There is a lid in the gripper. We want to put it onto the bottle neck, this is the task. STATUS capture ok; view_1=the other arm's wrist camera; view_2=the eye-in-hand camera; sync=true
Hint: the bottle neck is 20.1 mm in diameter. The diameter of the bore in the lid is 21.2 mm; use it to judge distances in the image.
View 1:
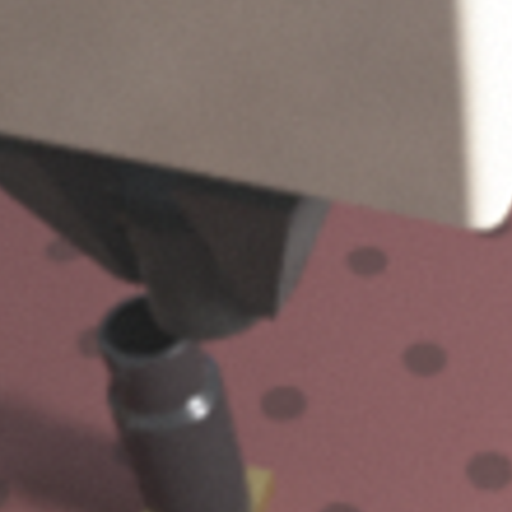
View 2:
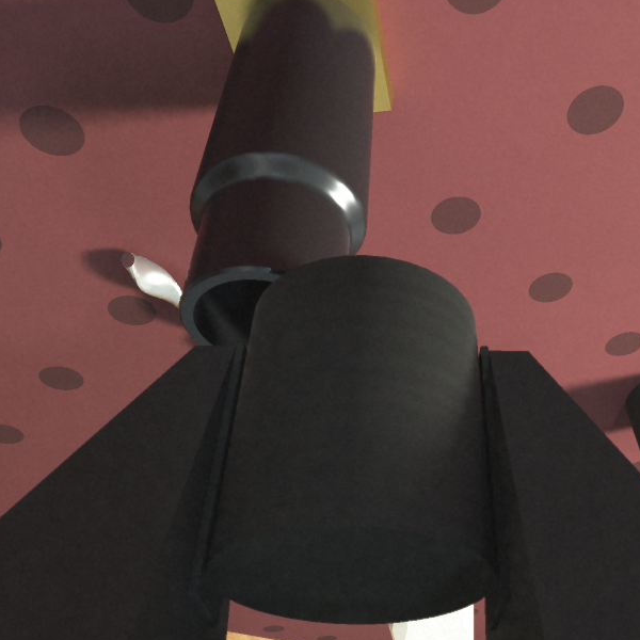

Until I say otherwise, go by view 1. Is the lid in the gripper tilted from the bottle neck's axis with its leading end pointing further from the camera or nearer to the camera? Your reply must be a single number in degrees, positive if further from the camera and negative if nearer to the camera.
0
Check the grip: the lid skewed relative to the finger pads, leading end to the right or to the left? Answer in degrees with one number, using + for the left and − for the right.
0
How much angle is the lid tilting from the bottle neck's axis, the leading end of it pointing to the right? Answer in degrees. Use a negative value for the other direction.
0
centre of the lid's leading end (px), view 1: (213, 296)
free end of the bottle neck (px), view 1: (145, 325)
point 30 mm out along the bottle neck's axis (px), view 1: (110, 212)
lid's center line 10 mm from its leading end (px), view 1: (204, 259)
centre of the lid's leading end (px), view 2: (365, 329)
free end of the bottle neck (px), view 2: (261, 324)
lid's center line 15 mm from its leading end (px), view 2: (359, 452)
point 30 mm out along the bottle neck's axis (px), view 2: (218, 570)
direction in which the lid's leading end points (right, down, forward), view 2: [0.00, -0.76, 0.65]
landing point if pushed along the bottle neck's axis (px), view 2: (367, 289)
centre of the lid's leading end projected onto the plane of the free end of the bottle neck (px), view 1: (218, 317)
